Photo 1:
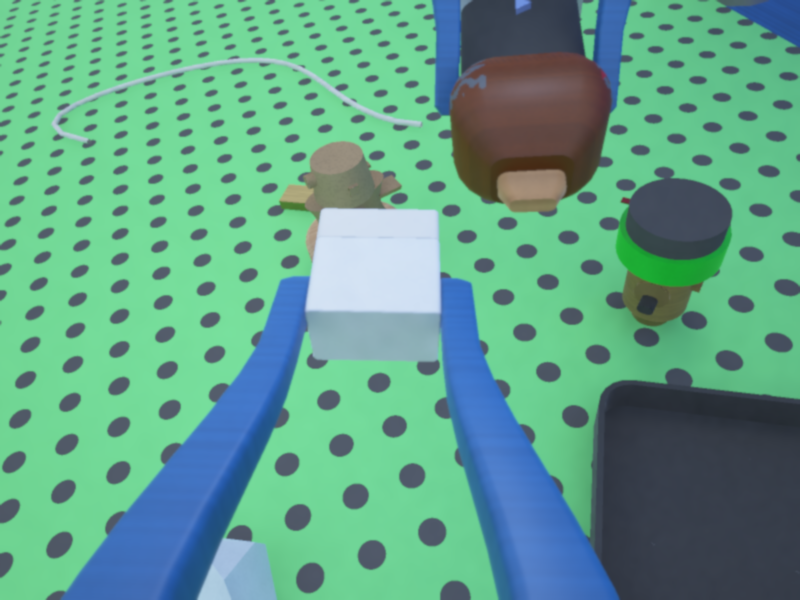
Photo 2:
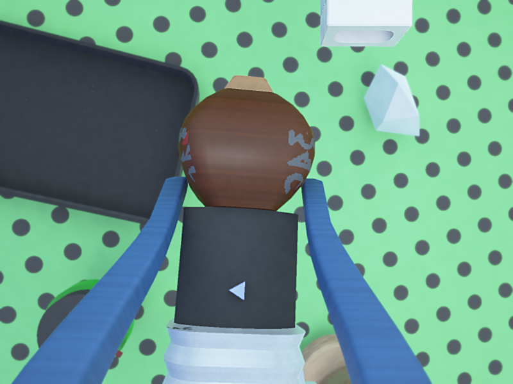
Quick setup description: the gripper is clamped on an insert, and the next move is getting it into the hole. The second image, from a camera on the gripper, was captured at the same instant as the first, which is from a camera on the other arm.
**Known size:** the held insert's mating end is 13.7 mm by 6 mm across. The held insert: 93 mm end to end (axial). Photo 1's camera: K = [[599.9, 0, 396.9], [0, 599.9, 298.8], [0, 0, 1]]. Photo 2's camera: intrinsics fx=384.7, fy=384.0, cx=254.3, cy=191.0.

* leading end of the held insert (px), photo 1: (532, 205)
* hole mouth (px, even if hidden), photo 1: (380, 235)
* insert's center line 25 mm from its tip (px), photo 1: (526, 117)
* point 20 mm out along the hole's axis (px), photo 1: (384, 169)
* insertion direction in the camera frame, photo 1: [-0.03, 0.76, -0.64]
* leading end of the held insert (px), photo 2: (249, 79)
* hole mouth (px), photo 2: (363, 36)
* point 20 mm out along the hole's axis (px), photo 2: (362, 111)
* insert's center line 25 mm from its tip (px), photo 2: (244, 168)
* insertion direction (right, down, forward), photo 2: [0.01, -1.00, 0.02]
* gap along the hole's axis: 11.1 mm
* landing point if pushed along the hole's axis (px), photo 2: (250, 39)
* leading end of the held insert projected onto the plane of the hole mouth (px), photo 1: (539, 244)
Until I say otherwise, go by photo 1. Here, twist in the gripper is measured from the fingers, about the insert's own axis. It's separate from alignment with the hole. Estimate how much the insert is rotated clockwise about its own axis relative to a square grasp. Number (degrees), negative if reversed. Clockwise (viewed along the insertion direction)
+7
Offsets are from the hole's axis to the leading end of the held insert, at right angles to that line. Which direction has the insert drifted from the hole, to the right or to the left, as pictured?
It has drifted to the right.
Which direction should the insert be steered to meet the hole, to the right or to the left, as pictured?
It should be steered to the left.
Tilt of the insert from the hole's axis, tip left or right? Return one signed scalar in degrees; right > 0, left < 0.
-3
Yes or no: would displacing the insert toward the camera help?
Yes
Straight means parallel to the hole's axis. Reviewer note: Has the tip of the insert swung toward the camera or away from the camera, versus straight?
The tip has swung 10° away from the camera.
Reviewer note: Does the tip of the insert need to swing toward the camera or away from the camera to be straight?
The tip needs to swing 10° toward the camera.
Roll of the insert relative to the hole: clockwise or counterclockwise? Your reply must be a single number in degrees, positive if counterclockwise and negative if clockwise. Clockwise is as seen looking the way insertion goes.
-7
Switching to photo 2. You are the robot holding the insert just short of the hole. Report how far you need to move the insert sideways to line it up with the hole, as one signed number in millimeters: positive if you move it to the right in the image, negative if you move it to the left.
+30.3 mm
